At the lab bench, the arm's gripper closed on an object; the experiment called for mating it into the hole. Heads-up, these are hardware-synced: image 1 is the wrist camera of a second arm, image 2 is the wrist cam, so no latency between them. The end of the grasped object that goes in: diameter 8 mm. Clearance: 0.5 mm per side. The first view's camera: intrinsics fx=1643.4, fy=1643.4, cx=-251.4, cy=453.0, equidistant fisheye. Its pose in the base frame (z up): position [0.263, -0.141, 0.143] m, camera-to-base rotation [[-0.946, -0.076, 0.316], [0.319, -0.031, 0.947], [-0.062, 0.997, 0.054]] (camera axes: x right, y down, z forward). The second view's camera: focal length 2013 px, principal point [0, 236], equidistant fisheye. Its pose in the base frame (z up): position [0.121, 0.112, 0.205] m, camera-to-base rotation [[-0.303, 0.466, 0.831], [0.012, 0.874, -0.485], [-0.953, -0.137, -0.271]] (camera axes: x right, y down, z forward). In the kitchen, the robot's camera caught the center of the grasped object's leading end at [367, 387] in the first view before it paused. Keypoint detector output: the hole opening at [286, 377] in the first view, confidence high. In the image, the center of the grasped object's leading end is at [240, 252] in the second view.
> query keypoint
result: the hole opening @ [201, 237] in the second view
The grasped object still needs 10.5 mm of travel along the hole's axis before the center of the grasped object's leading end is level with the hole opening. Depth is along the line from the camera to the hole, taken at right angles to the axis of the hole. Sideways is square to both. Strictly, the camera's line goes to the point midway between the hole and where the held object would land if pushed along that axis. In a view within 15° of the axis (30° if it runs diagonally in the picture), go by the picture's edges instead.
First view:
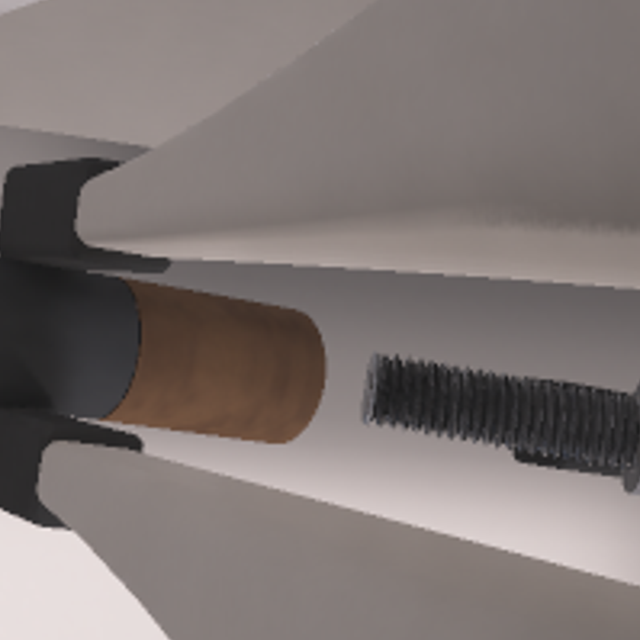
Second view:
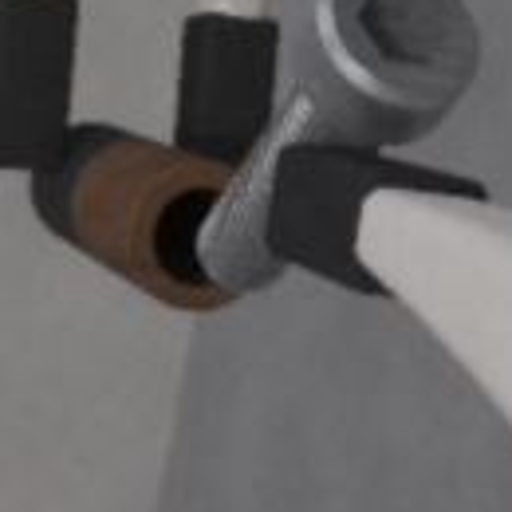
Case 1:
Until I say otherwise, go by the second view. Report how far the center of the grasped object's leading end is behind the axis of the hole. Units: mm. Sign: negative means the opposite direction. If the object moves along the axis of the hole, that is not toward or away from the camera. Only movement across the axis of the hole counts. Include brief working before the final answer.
The second view: tip at [240, 252], hole at [201, 237]
The first view: tip at [367, 387], hole at [286, 377]
Let g be the gap along the axis, d the offset away from the second view's camera, and s the offset downward in the second view
s ≈ -0.3 mm
In the second view it looks 3.5 mm out along the axis: 0.32 g + 0.95 d = 3.5
In the first view it looks 8.5 mm out along the axis: 0.8 g - 0.2 d - 0.56 s = 8.5
Solving: g = 10.5 mm, d = 0.2 mm
Final answer: 0.2
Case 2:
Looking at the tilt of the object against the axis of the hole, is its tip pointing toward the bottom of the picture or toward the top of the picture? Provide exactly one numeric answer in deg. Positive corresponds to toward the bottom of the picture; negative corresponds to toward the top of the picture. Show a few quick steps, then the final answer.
Tip at [240, 252]
30 mm back along its center line: [373, 68]
If it were straight, that would be at [371, 314]
The difference has a component of 226.0 px toward the top of the picture
At about 14.15 px/mm, that's 226.0 / 14.15 = 16.0 mm
Its rear end leans asin(16.0 / 30) = 32° that way, so its tip points toward the bottom of the picture
Final answer: 32
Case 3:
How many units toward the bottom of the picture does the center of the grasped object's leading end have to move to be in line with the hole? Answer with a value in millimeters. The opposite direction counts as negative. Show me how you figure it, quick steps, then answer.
Tip at [240, 252], hole at [201, 237]
Gap along the axis ≈ 10.5 mm
Pushed straight in, it lands at [204, 235]
Its miss has a component of 3.3 px toward the top of the picture
Scale that way ≈ 11.27 px/mm
Offset = 3.3 / 11.27 = 0.3 mm
Final answer: 0.3
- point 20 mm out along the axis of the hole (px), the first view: [432, 401]
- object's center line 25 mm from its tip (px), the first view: [596, 427]
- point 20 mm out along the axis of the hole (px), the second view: [273, 272]
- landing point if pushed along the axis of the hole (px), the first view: [288, 374]
